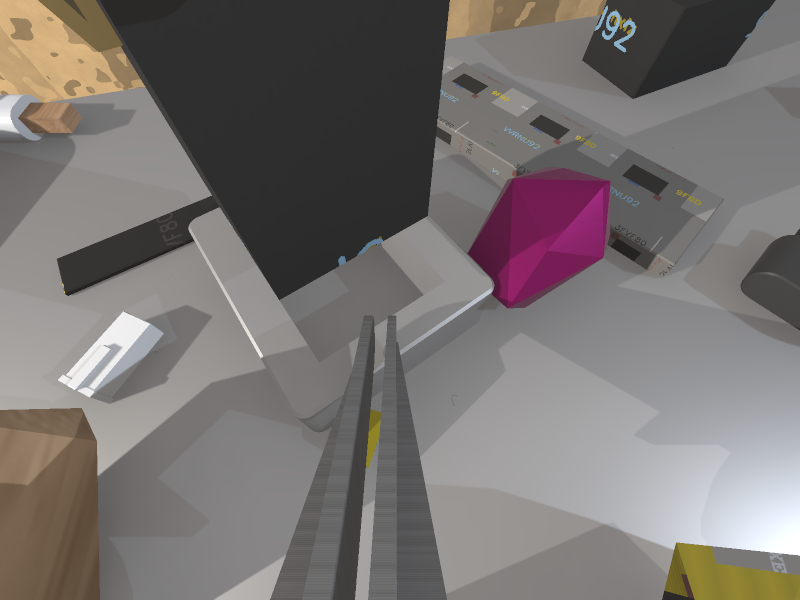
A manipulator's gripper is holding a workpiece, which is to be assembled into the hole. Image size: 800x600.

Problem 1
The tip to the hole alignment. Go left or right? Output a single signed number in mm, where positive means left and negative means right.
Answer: -3.9
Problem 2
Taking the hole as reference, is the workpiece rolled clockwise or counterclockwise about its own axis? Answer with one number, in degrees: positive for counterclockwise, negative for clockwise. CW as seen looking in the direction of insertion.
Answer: 0
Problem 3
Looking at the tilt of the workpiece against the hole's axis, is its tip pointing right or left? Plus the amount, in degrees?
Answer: 0°
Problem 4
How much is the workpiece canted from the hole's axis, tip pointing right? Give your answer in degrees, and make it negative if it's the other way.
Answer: 0
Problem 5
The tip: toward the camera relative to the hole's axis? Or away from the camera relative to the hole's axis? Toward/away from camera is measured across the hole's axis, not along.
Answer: away
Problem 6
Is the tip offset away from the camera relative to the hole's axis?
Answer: yes
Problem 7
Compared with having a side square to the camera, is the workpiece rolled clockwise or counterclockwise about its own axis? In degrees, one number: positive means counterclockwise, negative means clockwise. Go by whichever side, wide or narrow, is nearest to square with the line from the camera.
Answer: 18
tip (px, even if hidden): (315, 203)
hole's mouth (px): (345, 267)
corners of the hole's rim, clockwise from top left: (249, 254), (366, 194), (445, 281), (319, 362)
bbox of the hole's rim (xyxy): [249, 194, 445, 362]
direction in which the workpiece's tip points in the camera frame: [-0.01, 0.49, 0.87]
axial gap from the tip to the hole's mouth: 25.9 mm
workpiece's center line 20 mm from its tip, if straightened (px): (298, 141)
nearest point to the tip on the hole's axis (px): (333, 214)
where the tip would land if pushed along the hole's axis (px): (331, 258)
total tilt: 0°
